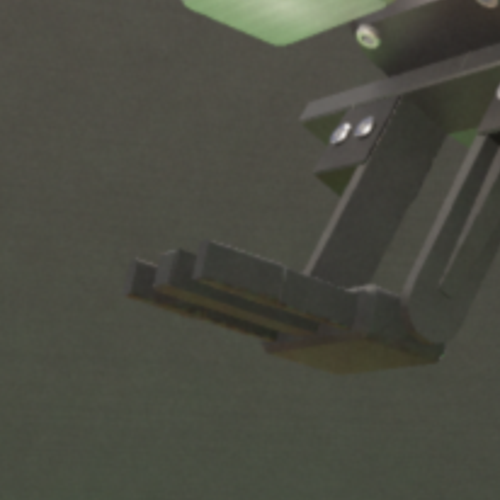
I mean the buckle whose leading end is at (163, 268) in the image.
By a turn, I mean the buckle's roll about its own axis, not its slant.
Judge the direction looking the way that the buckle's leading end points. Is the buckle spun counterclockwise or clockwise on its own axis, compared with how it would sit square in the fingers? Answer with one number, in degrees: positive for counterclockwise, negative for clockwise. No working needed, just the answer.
-2
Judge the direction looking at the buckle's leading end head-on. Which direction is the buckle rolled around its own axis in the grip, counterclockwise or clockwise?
Counterclockwise
